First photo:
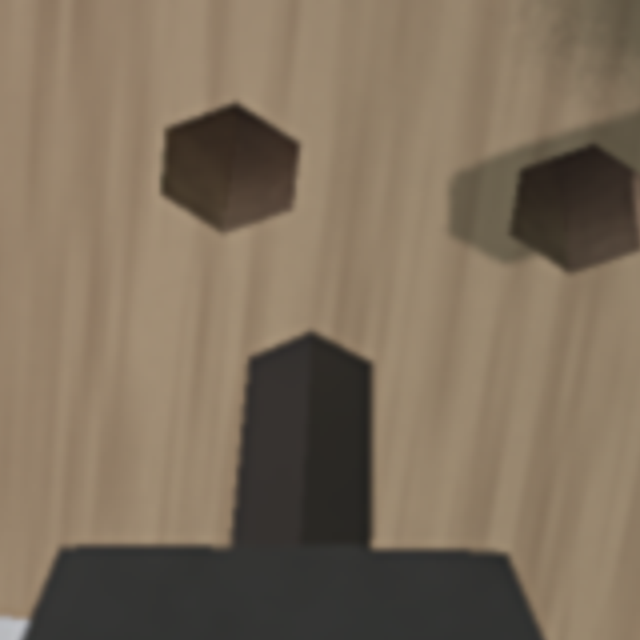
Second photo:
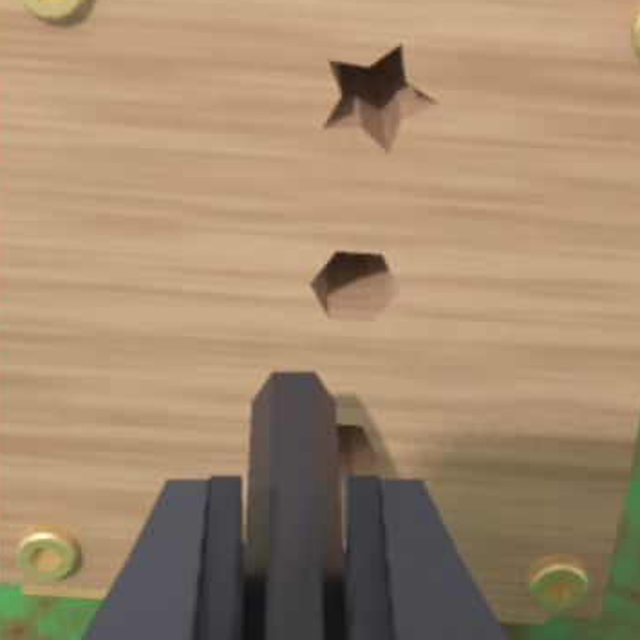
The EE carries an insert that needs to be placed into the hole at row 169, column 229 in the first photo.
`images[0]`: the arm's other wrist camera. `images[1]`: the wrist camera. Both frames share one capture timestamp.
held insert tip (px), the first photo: (310, 387)
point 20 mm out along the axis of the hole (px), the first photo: (193, 405)
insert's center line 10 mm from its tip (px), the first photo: (303, 524)
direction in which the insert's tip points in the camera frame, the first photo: [0.05, -0.41, 0.91]
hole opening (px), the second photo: (355, 287)
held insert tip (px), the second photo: (293, 400)
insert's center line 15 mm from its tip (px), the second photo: (293, 521)
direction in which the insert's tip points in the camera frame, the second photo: [0.00, -0.37, 0.93]
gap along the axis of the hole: 1.08 cm
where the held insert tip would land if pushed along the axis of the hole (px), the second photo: (293, 333)
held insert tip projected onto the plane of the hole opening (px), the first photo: (319, 263)
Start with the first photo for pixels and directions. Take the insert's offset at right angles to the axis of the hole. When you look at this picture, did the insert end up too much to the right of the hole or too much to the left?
right
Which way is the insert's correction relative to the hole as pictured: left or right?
Left
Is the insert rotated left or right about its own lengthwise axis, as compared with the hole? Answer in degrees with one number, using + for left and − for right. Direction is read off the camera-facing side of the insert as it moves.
5
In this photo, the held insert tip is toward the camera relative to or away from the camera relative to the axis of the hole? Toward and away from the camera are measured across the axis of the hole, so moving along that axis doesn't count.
away
